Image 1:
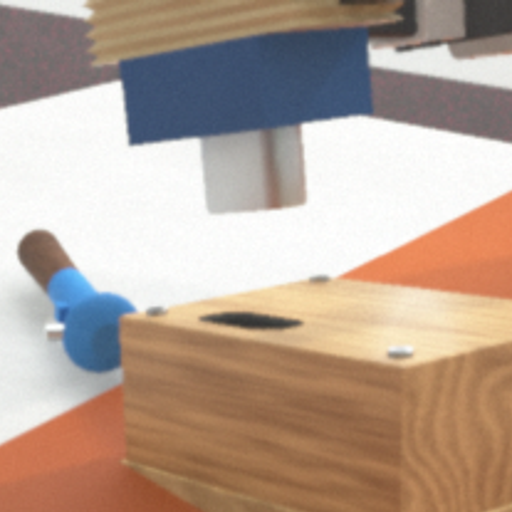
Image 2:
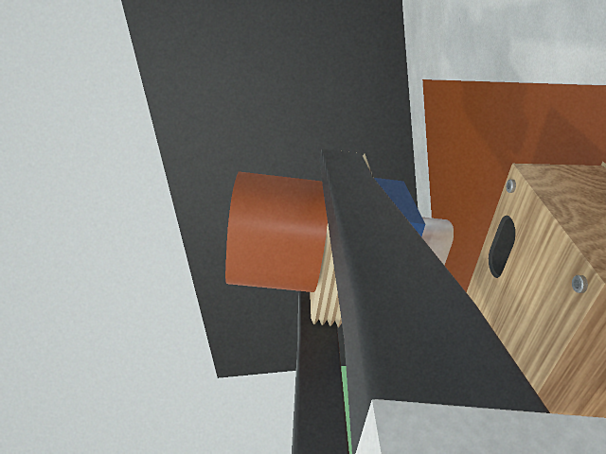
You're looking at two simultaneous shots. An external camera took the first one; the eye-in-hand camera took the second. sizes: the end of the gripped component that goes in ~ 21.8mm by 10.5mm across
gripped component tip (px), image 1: [256, 210]
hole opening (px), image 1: [250, 320]
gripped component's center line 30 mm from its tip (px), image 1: [241, 45]
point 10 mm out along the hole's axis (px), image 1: [249, 269]
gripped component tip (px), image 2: [442, 249]
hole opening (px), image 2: [501, 247]
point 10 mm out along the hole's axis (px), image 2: [472, 246]
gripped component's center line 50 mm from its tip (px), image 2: [297, 234]
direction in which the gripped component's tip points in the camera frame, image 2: [0.99, 0.11, 0.07]
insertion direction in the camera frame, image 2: [1.00, 0.02, 0.02]
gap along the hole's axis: 21 mm
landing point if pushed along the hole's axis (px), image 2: [503, 251]
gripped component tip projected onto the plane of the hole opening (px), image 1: [258, 318]

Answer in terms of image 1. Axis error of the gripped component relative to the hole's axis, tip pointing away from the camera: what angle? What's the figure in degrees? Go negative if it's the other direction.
-3.9

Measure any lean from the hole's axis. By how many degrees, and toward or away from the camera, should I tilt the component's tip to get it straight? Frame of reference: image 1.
3.9 degrees, away from the camera.

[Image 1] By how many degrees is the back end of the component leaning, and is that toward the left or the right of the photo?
4.1°, toward the left.

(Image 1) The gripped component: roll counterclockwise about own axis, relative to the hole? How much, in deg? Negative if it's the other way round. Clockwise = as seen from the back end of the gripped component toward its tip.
7.5

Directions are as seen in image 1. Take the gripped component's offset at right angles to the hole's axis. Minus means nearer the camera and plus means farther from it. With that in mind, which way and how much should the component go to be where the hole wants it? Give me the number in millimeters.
-1 mm

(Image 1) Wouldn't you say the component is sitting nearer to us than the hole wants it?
No

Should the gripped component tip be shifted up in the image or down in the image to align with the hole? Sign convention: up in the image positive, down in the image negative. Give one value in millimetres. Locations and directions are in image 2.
1

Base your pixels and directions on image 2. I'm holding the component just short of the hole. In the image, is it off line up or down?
down

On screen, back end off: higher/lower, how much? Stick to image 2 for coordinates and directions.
Higher, 4.6°

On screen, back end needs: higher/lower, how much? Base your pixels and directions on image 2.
Lower, 4.6°
